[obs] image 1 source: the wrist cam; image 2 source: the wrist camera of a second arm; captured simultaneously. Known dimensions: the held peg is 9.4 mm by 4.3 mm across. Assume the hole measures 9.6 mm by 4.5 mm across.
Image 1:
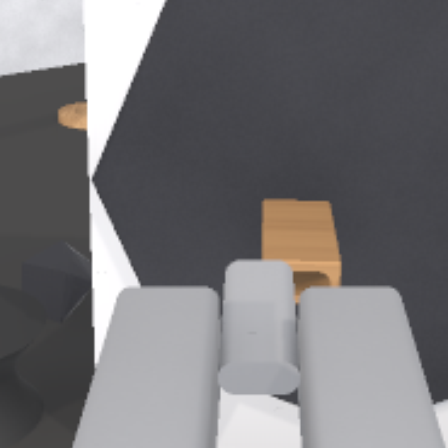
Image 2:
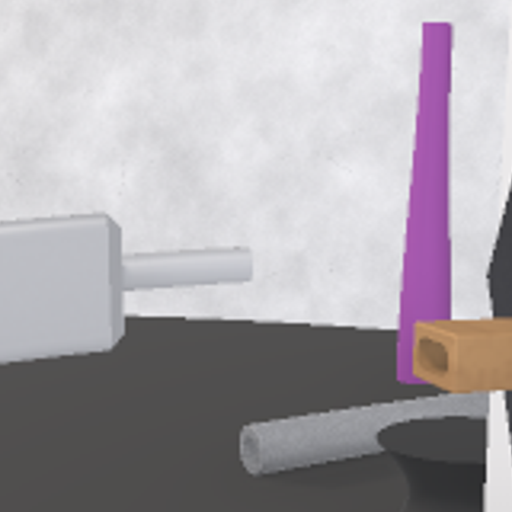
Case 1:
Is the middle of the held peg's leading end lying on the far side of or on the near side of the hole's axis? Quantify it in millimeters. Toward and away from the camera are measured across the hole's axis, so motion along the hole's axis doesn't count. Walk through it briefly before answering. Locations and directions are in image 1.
Image 1: leading end at x=259, y=274, hole at x=301, y=283
Image 2: leading end at x=243, y=264, hole at x=432, y=356
Let g be the gap along the axis, d the offset away from image 1's camera, and s the offset to the right in image 1
s ≈ -6.4 mm
In image 1 it looks -1.8 mm out along the axis: 0.44 g + 0.9 d + 0.04 s = -1.8
In image 2 it looks 23.4 mm out along the axis: 0.9 g + 0.05 d - 0.42 s = 23.4
Solving: g = 23.8 mm, d = -13.3 mm
=> Near side, 13.3 mm
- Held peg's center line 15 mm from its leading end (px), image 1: x=259, y=325
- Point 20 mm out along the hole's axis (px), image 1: x=307, y=342
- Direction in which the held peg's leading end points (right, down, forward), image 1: [0.00, -0.36, 0.93]
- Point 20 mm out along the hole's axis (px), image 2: x=287, y=367
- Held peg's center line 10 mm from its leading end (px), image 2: x=166, y=269
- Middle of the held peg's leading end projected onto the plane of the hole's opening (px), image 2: x=412, y=258
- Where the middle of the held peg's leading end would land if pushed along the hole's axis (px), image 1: x=259, y=211
